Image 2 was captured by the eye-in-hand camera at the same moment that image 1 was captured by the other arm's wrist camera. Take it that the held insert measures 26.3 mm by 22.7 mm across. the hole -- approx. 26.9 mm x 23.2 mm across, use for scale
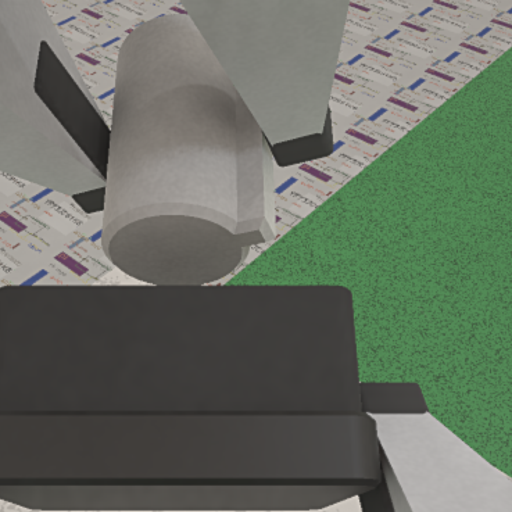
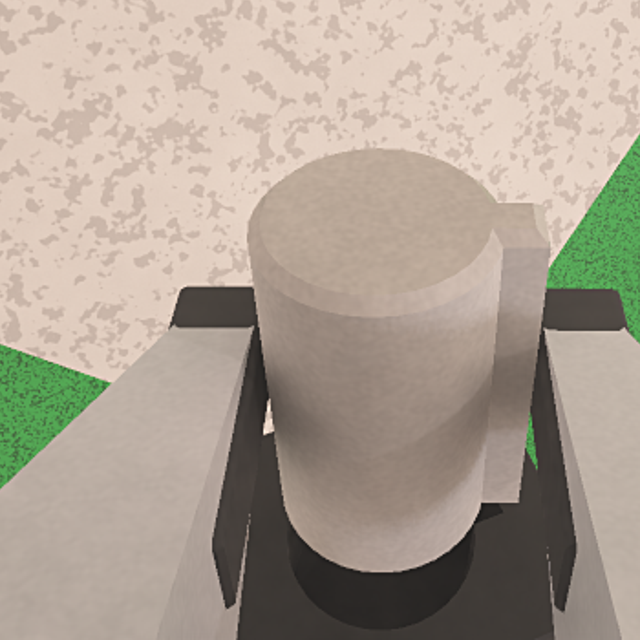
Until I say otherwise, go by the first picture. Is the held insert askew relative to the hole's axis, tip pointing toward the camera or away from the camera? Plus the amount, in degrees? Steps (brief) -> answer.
Tip at (175, 253)
30 mm back along its center line: (180, 104)
If it were straight, that would be at (176, 88)
The difference has a component of 14.6 px away from the camera
At about 3.81 px/mm, that's 14.6 / 3.81 = 3.8 mm
Its back end leans asin(3.8 / 30) = 7° that way, so its tip points toward the camera
So: Toward, 7°
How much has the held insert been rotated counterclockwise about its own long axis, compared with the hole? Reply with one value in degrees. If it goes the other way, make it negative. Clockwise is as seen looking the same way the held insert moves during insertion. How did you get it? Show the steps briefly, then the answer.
Across its tip, its midline runs from (106, 268) to (250, 238)
Matched to the hole, that would run from (96, 252) to (254, 255)
So it's rolled about 23° clockwise
So: -23
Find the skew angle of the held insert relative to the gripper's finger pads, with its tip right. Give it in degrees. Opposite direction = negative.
0
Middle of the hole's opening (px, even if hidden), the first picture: (174, 332)
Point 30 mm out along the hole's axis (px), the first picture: (175, 154)
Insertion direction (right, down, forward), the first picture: [0.00, 0.95, -0.31]
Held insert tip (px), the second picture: (383, 485)
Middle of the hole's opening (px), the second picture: (381, 532)
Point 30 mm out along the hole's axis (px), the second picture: (383, 399)
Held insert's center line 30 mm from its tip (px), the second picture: (378, 293)
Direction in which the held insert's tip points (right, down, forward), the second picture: [0.00, 0.79, 0.61]
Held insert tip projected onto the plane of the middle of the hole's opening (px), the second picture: (382, 533)
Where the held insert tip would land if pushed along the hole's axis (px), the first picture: (175, 331)
